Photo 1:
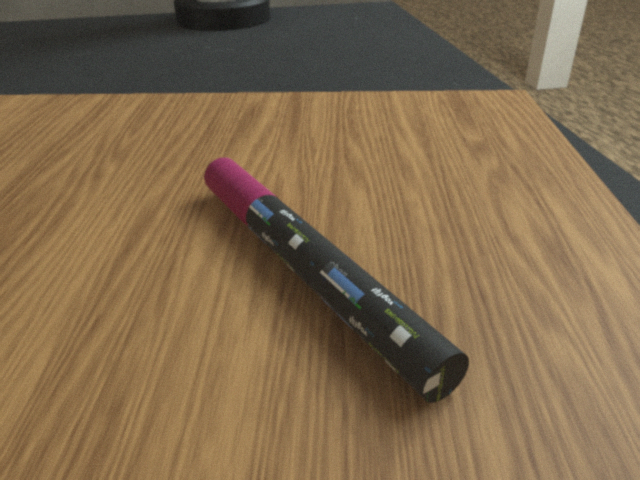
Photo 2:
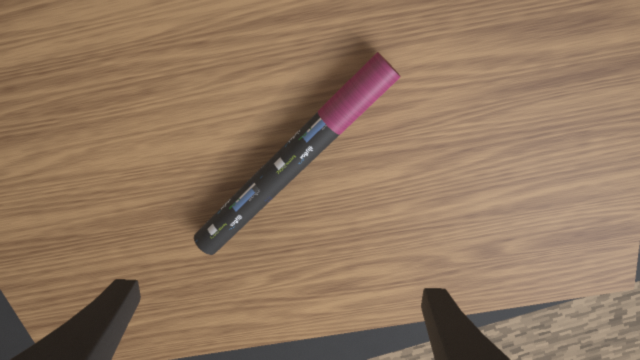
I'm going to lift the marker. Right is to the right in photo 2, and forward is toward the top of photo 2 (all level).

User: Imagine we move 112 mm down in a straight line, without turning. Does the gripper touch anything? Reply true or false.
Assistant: false
